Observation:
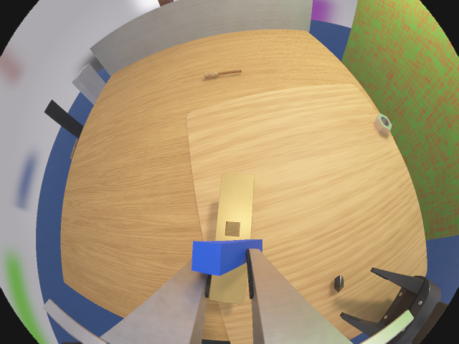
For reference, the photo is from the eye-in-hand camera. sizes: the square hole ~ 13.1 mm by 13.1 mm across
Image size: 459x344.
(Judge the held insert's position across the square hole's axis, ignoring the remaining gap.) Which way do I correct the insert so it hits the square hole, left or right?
left
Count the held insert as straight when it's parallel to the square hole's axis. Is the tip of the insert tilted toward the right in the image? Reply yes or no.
yes
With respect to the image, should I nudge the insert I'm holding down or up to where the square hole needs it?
up
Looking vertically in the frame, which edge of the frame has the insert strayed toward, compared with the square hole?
The bottom edge
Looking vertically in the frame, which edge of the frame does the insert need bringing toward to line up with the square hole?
The top edge
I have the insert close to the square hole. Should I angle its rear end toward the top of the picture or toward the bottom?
Bottom
